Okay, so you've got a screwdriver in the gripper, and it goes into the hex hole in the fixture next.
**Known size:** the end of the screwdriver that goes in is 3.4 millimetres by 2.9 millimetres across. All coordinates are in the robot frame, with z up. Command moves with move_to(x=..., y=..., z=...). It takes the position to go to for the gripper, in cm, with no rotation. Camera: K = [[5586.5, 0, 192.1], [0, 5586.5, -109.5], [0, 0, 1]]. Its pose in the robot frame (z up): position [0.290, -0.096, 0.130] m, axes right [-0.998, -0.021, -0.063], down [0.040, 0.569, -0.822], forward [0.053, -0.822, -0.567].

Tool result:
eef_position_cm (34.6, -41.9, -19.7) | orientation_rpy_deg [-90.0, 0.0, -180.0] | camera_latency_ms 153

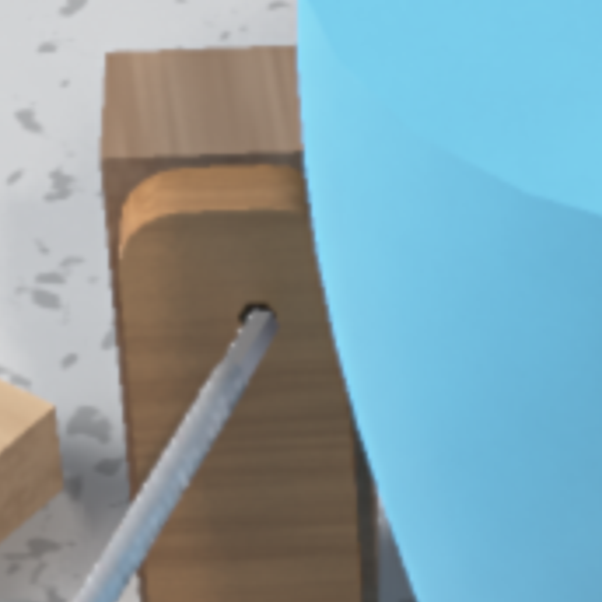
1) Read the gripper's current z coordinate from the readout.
-19.7
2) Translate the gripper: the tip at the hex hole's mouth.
move_to(x=34.7, y=-42.0, z=-19.7)
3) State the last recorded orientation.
[-90.0, 0.0, -180.0]
